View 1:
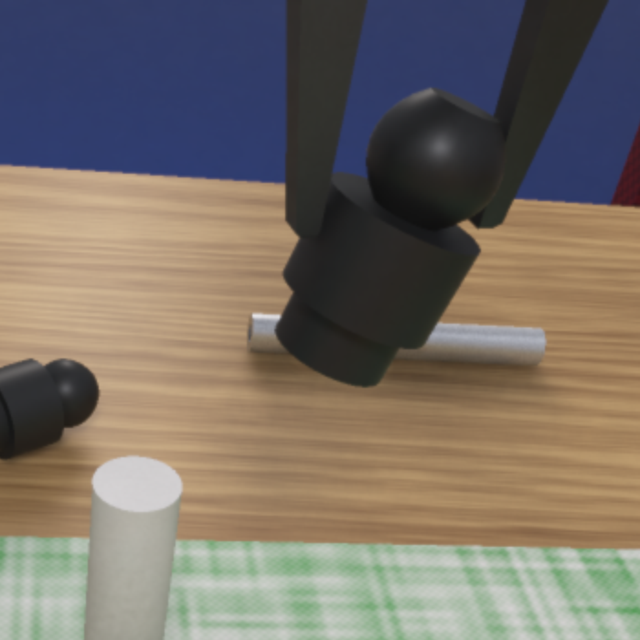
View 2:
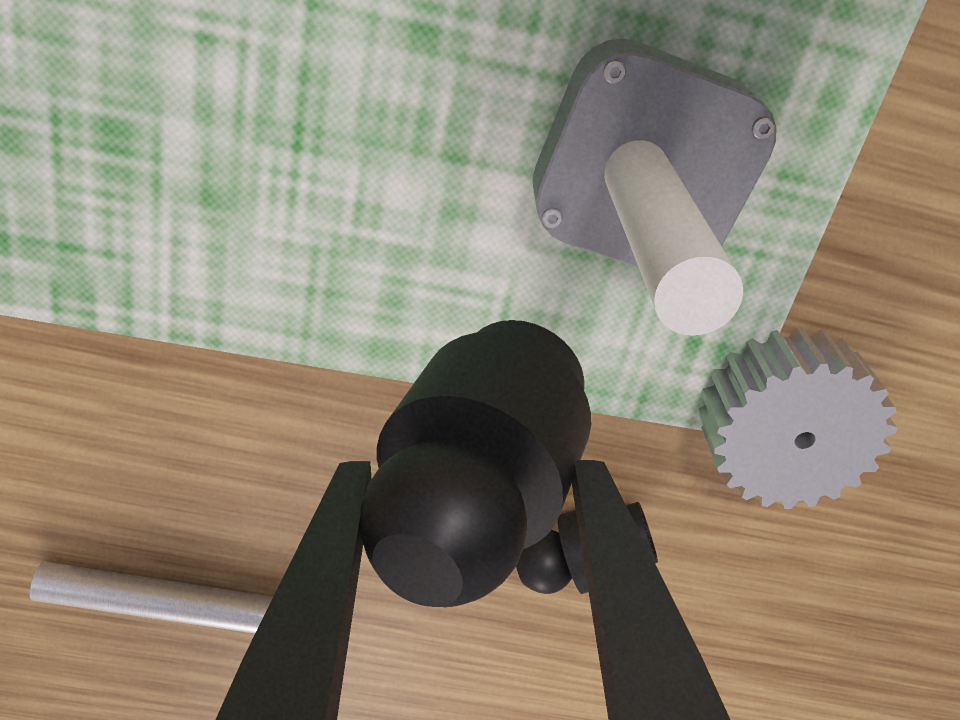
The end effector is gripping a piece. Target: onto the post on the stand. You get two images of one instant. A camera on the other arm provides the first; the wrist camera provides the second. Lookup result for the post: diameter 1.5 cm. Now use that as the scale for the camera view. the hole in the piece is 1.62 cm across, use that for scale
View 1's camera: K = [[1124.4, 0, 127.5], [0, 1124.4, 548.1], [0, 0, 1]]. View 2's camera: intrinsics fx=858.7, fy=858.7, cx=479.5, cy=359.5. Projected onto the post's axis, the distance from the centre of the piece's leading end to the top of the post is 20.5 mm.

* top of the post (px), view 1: (137, 483)
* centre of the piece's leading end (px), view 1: (327, 354)
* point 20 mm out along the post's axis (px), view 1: (146, 381)
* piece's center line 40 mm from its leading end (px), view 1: (459, 116)
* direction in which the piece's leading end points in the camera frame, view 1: [-0.38, 0.76, 0.53]
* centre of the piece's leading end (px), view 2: (522, 375)
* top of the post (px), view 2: (698, 297)
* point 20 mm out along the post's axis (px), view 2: (729, 358)
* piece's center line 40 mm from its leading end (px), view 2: (422, 560)
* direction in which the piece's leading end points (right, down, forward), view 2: [0.32, -0.51, 0.80]
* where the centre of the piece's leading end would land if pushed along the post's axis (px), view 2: (516, 310)
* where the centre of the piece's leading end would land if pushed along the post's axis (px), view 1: (305, 457)
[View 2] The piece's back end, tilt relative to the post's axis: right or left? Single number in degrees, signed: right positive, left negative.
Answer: -18.7
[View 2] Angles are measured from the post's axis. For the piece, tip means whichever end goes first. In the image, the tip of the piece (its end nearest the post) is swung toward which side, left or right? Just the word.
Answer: right
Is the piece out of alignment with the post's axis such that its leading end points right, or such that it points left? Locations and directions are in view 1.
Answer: left
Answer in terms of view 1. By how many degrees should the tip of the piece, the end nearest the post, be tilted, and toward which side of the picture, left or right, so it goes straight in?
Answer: 17.3° to the right
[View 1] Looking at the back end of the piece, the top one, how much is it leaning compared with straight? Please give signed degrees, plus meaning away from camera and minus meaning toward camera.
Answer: +9.0°
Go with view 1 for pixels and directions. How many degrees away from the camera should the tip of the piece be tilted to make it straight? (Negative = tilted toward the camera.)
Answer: 9.0°
